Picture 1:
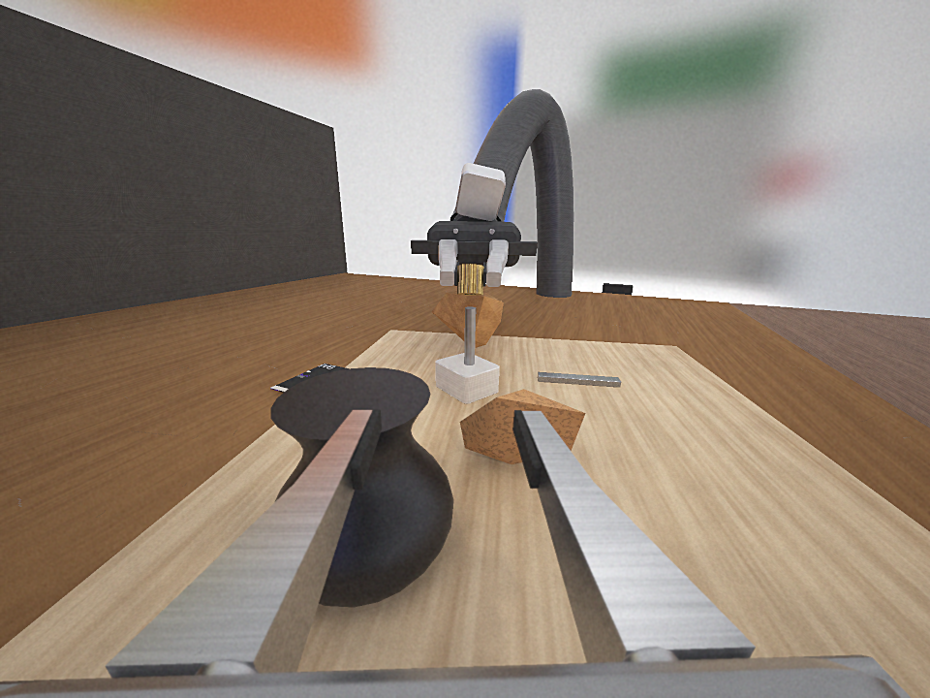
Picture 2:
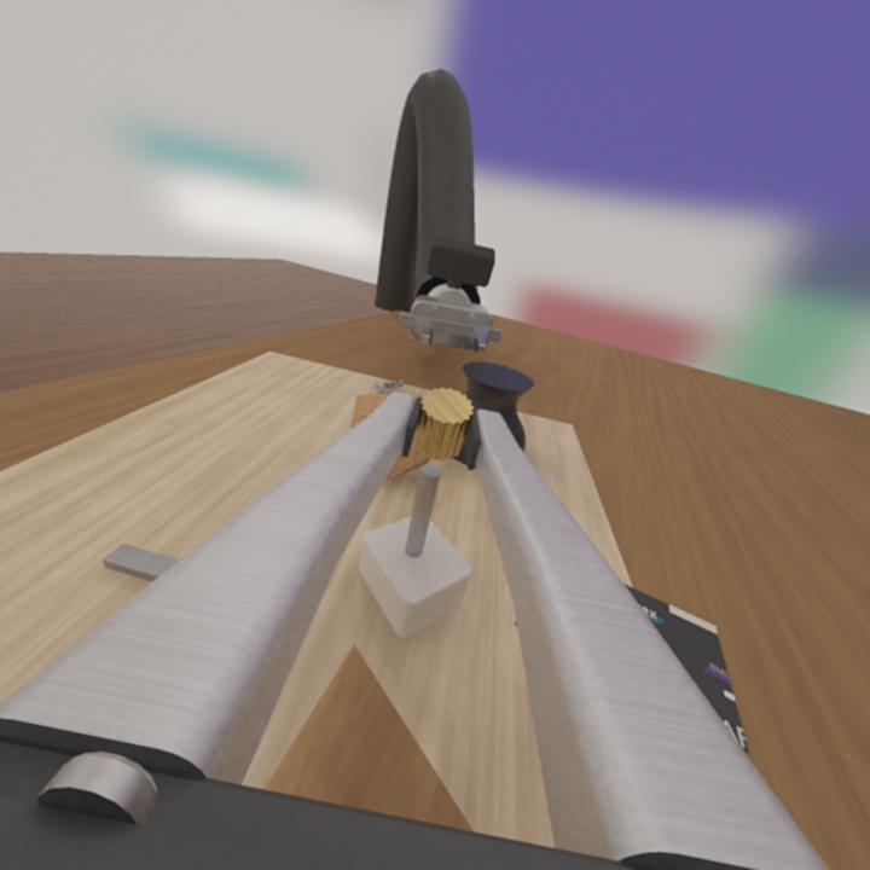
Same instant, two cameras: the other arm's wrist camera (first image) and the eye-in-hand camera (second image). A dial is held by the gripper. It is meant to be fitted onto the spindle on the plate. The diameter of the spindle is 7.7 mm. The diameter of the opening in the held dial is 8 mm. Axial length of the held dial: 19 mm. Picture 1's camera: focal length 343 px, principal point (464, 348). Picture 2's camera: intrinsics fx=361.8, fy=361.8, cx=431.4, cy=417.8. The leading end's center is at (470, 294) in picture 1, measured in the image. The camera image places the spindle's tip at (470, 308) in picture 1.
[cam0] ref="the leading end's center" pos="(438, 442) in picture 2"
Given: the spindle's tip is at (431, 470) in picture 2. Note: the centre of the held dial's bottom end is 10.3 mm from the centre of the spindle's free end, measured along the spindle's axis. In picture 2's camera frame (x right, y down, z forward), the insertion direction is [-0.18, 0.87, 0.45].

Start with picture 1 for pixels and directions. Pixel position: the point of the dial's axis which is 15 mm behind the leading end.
(470, 271)
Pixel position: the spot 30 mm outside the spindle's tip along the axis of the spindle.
(471, 264)
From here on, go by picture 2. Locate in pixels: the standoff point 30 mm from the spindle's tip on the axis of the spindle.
(447, 397)
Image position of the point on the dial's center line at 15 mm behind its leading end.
(445, 412)
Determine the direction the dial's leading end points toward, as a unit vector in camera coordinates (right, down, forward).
[-0.15, 0.71, 0.69]
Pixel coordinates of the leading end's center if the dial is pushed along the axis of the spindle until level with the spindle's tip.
(433, 465)
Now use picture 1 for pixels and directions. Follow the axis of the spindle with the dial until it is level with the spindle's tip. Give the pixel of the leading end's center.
(469, 309)
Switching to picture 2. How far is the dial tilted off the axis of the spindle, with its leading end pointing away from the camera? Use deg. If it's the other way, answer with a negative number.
17
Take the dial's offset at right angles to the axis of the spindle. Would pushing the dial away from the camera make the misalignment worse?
Yes
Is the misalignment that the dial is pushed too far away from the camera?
Yes
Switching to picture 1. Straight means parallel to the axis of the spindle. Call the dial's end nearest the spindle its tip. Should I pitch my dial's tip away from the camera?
Yes.
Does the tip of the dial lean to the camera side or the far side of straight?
It leans to the camera side, by 17°.
